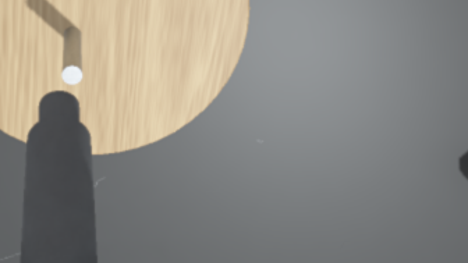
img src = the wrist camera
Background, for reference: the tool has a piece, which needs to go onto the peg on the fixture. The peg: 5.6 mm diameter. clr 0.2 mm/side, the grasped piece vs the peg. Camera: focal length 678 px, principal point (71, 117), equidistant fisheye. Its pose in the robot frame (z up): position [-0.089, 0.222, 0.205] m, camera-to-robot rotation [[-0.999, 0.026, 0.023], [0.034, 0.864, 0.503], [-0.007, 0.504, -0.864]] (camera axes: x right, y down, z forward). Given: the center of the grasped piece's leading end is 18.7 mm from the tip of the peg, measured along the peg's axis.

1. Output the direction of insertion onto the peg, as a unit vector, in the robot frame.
[0.00, 0.00, -1.00]
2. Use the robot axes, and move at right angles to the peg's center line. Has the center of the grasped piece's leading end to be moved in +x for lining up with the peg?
no
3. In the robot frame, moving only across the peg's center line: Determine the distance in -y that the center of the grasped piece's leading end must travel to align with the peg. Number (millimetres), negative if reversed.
-1
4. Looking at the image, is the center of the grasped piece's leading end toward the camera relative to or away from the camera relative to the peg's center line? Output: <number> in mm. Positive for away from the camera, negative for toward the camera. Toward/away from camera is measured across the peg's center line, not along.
-1
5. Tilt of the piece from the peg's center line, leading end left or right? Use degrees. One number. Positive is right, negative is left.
-1
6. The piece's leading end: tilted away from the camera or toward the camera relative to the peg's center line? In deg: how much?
toward, 9 degrees
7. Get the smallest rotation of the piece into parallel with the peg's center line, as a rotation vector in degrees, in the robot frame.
[9, 1, 0]
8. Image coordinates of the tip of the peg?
(72, 75)
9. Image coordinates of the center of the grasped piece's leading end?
(59, 106)
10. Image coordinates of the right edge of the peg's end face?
(82, 75)
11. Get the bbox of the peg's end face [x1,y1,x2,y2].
[62, 66, 82, 84]
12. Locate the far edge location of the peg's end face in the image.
(71, 84)
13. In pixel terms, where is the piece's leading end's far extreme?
(58, 121)
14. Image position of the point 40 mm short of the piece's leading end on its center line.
(58, 226)
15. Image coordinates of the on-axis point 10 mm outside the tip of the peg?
(71, 92)
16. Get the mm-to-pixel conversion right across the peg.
3.6
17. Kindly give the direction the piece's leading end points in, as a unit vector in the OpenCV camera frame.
[-0.01, -0.63, 0.77]
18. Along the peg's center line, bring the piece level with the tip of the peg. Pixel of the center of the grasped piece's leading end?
(60, 72)
